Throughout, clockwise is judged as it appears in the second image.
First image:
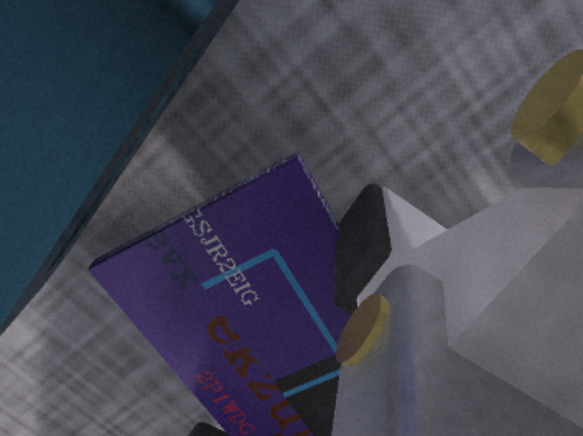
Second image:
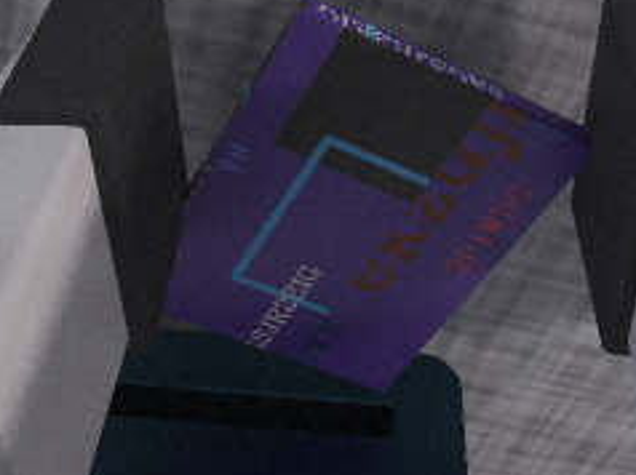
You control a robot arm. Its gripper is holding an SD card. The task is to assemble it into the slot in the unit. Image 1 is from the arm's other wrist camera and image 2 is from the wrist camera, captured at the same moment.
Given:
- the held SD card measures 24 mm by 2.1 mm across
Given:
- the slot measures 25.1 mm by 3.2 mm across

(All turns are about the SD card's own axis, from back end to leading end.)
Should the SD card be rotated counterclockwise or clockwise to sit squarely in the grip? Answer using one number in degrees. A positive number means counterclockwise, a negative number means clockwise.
0
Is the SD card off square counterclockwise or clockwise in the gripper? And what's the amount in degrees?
0 degrees
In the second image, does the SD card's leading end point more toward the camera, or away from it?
away
